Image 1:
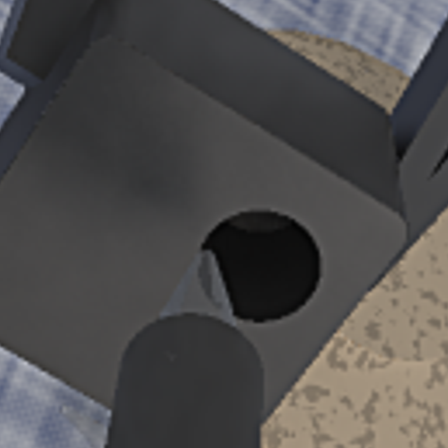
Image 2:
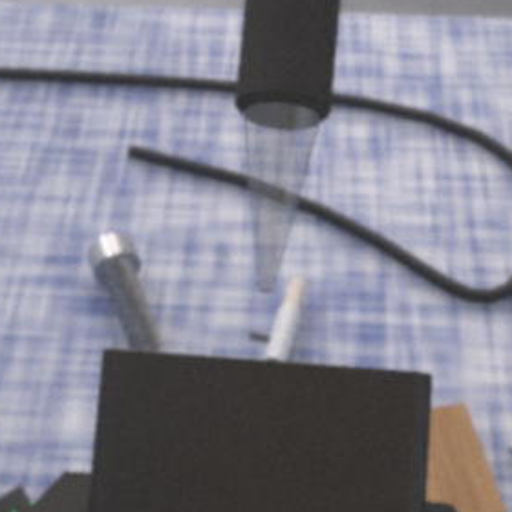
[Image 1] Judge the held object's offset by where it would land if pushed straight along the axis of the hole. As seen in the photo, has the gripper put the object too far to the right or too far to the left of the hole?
It has put it too far to the left.
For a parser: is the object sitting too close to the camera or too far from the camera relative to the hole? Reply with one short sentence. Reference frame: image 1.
It is too close to the camera.
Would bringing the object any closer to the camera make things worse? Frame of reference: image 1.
Yes
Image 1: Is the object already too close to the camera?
Yes
